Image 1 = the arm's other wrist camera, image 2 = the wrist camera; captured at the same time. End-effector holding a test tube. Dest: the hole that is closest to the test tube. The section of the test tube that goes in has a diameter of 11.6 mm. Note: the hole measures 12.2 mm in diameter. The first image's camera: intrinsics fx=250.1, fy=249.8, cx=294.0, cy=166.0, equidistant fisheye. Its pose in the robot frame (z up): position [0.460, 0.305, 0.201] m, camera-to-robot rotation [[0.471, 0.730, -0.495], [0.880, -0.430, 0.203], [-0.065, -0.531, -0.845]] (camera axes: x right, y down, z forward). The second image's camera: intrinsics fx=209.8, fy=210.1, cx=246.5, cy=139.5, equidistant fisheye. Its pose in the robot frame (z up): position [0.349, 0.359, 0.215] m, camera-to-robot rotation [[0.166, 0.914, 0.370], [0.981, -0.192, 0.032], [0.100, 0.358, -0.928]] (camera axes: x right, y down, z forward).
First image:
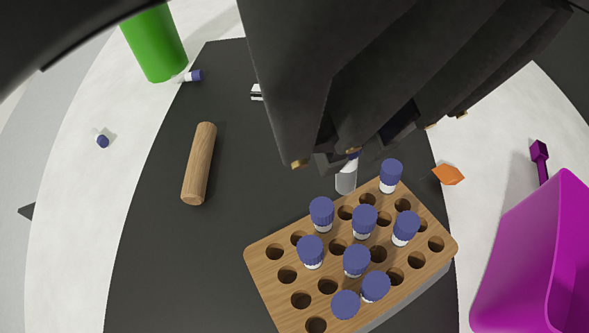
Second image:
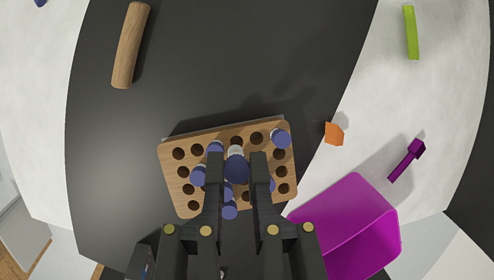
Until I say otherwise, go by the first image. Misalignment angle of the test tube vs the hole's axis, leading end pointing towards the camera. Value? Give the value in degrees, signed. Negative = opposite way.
0.0
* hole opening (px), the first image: (346, 212)
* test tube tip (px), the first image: (345, 187)
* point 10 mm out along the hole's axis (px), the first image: (346, 204)
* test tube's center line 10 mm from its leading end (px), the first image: (345, 177)
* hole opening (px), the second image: (236, 142)
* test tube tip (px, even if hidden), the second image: (235, 151)
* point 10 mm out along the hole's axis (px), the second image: (236, 144)
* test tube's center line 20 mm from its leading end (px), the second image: (235, 159)
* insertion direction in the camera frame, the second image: [-0.07, -0.20, 0.98]
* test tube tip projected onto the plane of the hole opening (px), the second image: (234, 142)
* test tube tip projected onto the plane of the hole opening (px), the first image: (344, 213)
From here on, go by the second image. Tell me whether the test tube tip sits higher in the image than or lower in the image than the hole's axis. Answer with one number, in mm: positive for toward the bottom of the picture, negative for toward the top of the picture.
0.4
